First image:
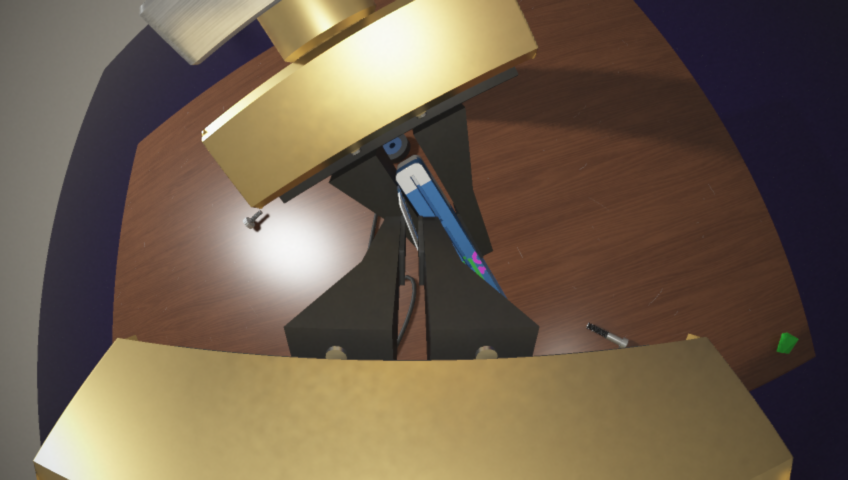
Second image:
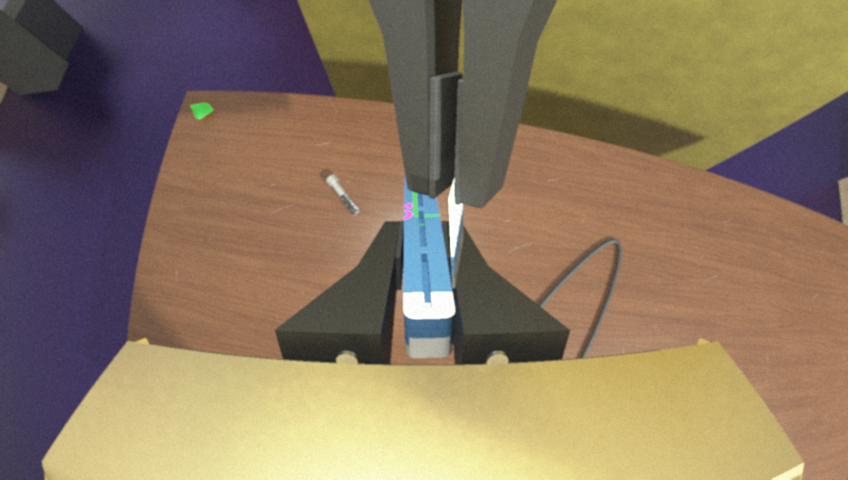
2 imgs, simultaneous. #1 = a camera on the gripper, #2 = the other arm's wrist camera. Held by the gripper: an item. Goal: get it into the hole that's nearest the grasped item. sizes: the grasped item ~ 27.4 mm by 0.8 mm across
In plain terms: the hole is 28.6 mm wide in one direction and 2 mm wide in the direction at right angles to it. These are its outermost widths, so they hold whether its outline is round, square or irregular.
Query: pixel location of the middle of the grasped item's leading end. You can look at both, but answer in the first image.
(408, 211)
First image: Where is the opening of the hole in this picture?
(426, 199)
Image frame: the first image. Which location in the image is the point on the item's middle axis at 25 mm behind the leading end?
(411, 233)
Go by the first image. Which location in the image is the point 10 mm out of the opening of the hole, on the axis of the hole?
(427, 207)
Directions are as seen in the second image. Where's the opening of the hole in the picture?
(426, 276)
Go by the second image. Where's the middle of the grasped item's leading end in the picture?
(458, 259)
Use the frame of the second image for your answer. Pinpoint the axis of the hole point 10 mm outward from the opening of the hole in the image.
(426, 249)
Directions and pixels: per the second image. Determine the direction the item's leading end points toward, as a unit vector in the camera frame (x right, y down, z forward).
[0.07, 0.86, 0.51]
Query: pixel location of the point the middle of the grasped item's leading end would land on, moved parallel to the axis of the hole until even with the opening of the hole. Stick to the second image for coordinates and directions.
(457, 280)
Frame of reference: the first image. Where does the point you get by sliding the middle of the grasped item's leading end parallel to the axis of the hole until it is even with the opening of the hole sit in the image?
(408, 205)
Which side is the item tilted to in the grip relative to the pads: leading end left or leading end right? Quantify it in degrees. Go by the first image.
Left, 4°
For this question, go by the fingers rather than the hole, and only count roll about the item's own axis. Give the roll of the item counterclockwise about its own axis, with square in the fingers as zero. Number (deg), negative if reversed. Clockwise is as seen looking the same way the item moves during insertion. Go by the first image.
20
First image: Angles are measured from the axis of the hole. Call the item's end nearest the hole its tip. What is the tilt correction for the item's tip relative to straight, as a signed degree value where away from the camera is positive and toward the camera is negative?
-2°
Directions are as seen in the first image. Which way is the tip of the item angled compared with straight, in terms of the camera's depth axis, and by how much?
Away from the camera, 2°
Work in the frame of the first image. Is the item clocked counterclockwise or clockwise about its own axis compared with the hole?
Clockwise
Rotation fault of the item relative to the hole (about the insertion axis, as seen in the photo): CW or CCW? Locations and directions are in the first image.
CW
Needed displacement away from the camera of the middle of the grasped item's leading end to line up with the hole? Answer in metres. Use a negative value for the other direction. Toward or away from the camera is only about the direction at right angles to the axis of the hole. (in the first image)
-0.0025
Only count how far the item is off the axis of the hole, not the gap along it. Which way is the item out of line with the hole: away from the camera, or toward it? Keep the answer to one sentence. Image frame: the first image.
It is out of line away from the camera.
